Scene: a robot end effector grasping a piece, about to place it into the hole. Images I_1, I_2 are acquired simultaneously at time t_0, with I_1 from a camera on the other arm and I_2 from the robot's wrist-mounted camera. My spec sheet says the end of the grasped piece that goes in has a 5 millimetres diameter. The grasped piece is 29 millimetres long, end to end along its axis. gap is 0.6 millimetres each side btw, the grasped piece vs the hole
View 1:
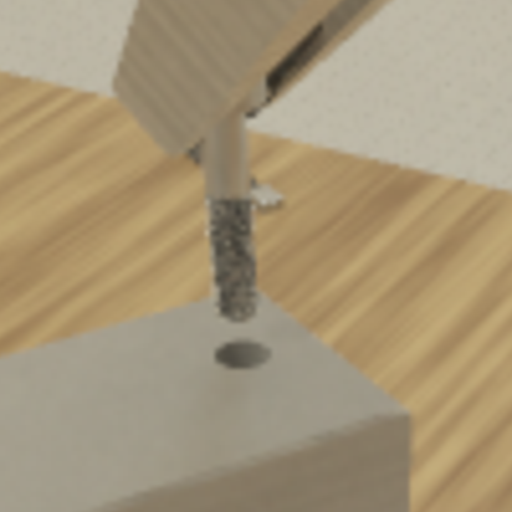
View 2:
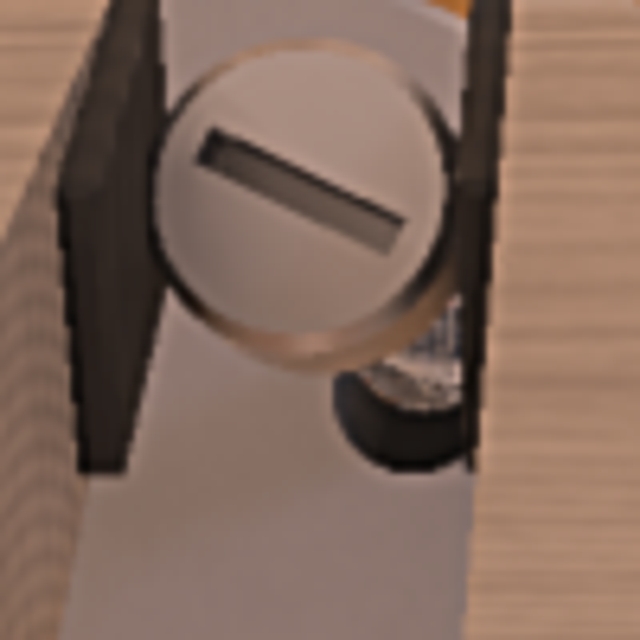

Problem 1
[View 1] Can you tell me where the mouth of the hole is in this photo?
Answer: [242, 354]
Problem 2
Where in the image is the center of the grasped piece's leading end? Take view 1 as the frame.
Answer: [236, 312]
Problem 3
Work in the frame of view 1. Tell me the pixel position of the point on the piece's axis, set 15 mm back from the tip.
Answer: [227, 185]
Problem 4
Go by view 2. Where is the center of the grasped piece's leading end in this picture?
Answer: [425, 345]
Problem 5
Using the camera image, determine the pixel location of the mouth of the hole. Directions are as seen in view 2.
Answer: [414, 392]
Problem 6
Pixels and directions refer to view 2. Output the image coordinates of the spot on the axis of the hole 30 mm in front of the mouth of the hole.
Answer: [323, 248]
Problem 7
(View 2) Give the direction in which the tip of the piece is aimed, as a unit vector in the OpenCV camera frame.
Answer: [0.05, 0.21, 0.98]
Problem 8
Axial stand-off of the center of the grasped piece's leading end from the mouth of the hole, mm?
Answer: 5 mm
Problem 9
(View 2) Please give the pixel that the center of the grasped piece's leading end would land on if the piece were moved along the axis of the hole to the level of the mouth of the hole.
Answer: [435, 364]
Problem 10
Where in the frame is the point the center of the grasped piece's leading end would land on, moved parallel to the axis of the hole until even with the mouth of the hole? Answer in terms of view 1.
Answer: [238, 349]
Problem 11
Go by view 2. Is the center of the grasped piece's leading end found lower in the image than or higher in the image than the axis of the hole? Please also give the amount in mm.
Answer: 1 mm higher
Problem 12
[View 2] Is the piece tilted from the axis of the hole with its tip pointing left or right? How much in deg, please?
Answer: 2° right
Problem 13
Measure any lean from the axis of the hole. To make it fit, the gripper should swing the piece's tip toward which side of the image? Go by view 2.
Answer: Left
